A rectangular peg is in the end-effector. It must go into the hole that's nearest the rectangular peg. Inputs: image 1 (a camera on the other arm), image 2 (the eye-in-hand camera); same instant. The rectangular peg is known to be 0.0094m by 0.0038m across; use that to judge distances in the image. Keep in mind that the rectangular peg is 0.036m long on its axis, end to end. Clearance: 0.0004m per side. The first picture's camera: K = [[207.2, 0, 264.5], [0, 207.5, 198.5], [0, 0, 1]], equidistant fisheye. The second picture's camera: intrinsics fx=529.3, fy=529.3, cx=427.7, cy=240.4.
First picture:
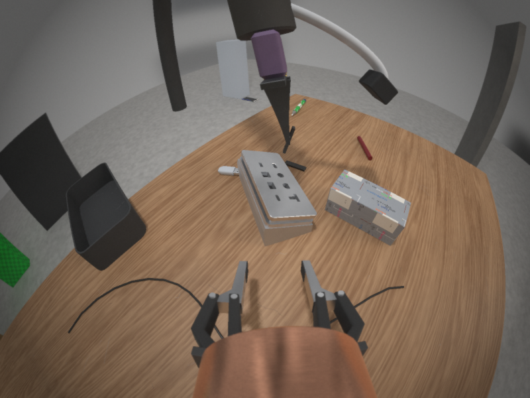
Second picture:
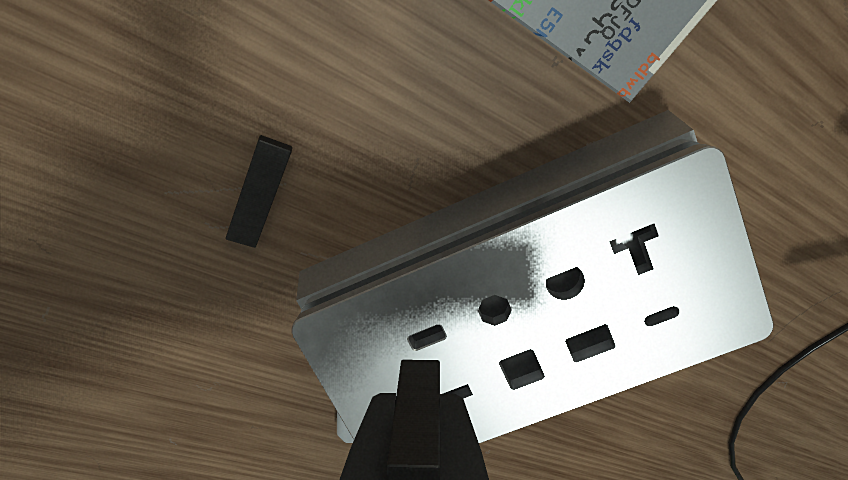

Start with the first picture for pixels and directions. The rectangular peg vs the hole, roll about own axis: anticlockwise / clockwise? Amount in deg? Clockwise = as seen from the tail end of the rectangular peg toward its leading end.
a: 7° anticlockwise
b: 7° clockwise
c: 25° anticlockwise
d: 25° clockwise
d

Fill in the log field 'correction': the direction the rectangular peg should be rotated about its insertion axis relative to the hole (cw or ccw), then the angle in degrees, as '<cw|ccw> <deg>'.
ccw 25

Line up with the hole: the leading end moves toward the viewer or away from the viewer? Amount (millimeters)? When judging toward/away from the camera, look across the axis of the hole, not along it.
toward, 1.7 mm

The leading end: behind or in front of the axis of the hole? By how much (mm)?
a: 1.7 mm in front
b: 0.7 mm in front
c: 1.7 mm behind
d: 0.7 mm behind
c

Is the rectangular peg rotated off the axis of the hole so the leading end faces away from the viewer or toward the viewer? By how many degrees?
0°

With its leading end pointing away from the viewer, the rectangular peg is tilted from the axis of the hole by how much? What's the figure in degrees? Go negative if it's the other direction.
0

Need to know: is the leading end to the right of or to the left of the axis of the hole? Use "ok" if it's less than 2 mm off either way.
right

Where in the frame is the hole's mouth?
(274, 165)

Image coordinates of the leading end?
(284, 151)

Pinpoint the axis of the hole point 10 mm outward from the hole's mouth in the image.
(277, 159)

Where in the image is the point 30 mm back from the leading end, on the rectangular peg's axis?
(292, 131)

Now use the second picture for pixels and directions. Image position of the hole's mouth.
(426, 337)

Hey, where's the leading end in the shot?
(420, 366)

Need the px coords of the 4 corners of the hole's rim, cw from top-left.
(407, 337), (439, 324), (446, 337), (414, 350)

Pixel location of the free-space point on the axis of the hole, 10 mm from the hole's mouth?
(426, 355)

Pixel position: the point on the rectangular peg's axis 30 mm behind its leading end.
(415, 450)

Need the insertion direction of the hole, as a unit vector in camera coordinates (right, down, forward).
[0.02, -0.30, 0.95]

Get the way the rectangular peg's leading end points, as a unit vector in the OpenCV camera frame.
[0.02, -0.30, 0.95]

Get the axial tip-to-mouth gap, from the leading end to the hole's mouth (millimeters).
23.4 mm

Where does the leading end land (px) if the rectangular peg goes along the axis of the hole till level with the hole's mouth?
(423, 322)

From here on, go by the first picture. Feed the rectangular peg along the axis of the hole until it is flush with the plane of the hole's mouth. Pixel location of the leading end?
(278, 166)
